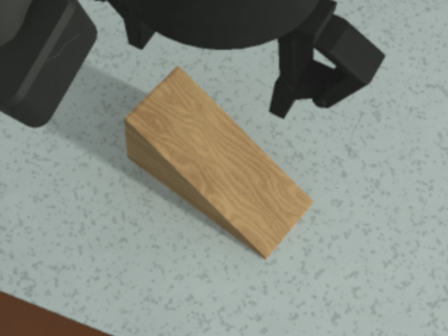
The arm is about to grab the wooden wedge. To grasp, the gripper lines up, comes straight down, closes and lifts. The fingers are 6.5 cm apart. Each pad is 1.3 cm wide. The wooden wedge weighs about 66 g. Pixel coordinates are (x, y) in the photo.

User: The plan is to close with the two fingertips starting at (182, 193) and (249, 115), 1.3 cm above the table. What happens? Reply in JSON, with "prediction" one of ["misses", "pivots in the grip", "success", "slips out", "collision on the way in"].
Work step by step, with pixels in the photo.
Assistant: Way in: clear.
The fingers overlap it by 1.6 cm from their tips.
Width at the pads: 4.5 cm
Once gripped, the pads press on it head-on.
Weight: about 66 g
Center of mass: (199, 153), 0.7 cm horizontally from the middle of where it's gripped
The pads can hold that.
Answer: {"prediction": "success"}
